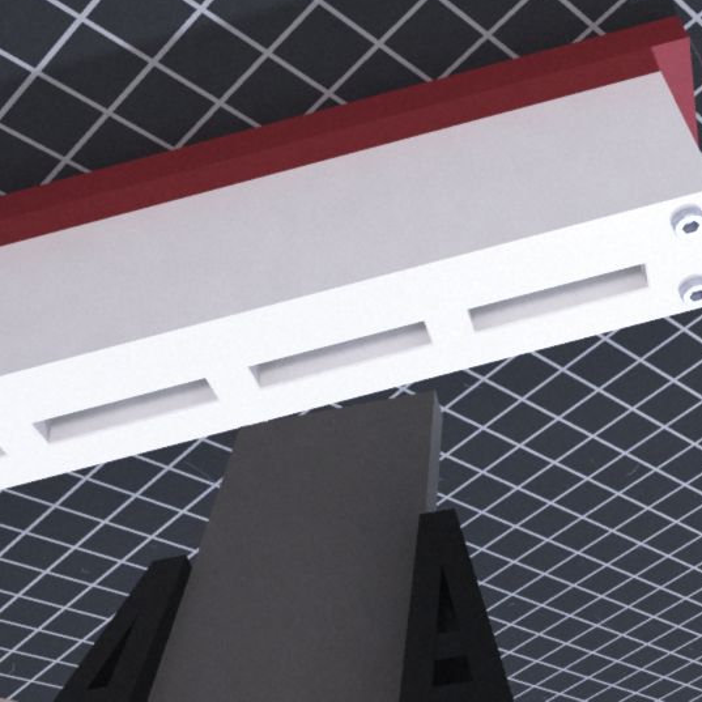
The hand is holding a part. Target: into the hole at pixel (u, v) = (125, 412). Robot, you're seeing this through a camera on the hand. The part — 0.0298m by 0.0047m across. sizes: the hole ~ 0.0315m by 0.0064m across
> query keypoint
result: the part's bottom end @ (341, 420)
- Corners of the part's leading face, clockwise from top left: (240, 425), (434, 389), (442, 414), (250, 449)
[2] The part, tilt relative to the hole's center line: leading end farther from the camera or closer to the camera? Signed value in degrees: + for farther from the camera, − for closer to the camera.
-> 14.1
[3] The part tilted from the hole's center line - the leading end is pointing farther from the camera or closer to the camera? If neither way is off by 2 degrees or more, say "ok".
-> Farther
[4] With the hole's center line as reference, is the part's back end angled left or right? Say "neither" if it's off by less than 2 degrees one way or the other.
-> Left
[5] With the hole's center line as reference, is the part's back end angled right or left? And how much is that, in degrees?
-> Left, 11.7 degrees
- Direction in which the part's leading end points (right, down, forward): [0.01, -0.44, 0.90]
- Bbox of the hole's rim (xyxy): [30, 379, 218, 445]
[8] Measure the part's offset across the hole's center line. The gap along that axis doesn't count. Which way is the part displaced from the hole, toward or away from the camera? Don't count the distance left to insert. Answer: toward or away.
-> toward
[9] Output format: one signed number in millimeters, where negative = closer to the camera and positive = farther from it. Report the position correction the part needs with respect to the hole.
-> 28.6
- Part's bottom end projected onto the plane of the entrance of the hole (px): (332, 300)
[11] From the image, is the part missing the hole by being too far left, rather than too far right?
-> No
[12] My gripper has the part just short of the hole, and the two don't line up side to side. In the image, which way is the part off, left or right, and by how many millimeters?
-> Right, 33.7 mm
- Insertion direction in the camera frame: [-0.16, -0.66, 0.74]
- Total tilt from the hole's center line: 18.3 degrees
